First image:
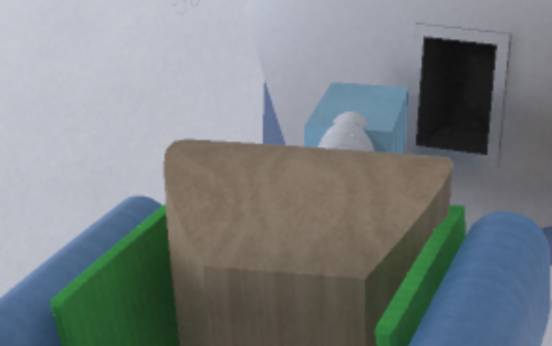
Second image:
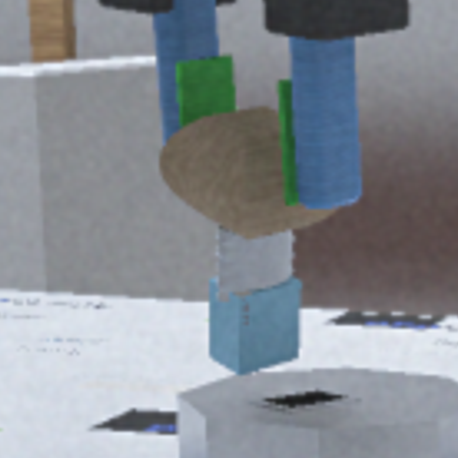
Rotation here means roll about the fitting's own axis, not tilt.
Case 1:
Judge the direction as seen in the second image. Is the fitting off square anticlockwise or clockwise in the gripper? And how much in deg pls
6° clockwise
